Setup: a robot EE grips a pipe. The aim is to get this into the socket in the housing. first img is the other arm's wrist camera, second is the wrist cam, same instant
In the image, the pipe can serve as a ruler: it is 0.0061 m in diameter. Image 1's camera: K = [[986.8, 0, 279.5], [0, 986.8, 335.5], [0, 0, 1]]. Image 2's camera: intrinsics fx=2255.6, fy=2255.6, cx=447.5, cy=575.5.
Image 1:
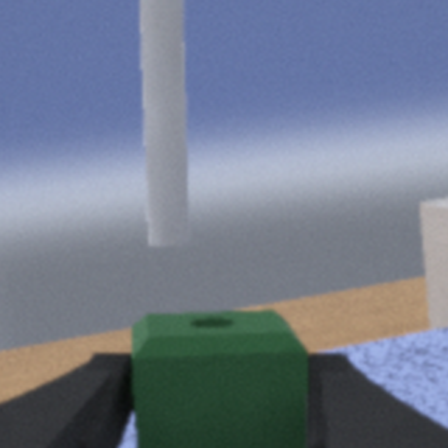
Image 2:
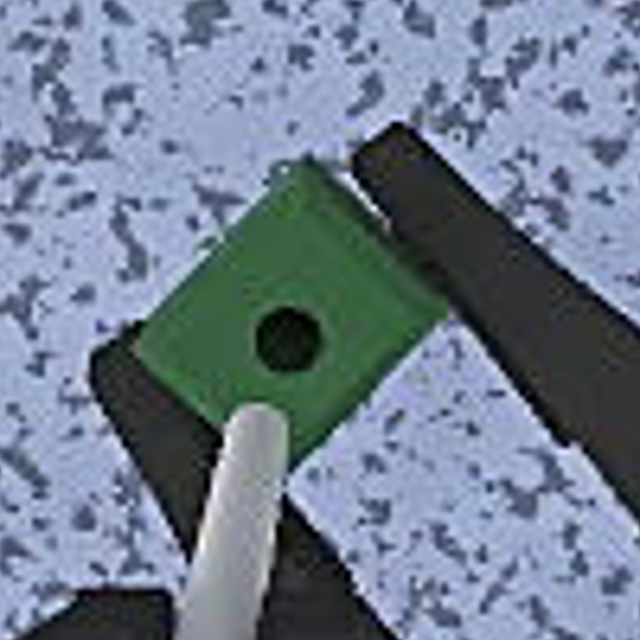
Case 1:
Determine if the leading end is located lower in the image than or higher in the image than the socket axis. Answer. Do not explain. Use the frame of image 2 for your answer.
lower

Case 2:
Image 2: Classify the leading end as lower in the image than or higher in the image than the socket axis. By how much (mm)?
lower, 6.4 mm
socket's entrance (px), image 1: (212, 322)
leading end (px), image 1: (169, 243)
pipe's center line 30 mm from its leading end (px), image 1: (162, 32)
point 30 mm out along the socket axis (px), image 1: (208, 125)
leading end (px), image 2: (258, 433)
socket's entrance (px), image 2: (288, 341)
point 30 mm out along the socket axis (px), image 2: (276, 411)
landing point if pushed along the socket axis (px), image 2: (264, 402)
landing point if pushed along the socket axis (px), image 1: (171, 328)
